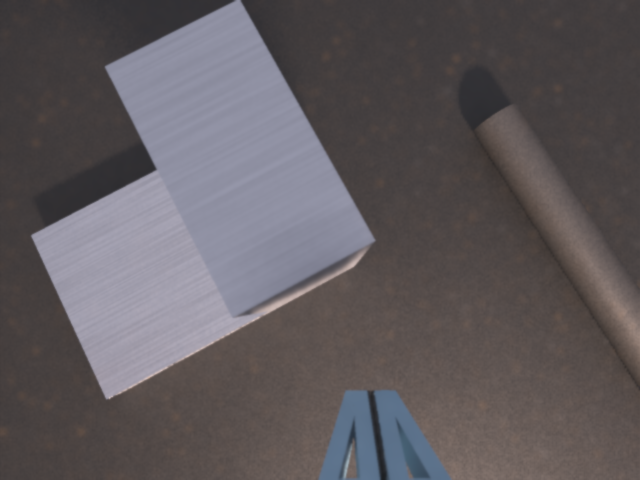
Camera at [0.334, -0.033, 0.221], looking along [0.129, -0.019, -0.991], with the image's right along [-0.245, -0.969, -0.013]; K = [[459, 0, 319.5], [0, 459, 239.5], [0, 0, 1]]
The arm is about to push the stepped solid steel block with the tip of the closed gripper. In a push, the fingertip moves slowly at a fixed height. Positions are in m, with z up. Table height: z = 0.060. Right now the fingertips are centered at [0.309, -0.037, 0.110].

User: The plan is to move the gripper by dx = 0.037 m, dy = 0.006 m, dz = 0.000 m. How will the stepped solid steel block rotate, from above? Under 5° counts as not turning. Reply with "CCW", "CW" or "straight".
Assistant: CCW
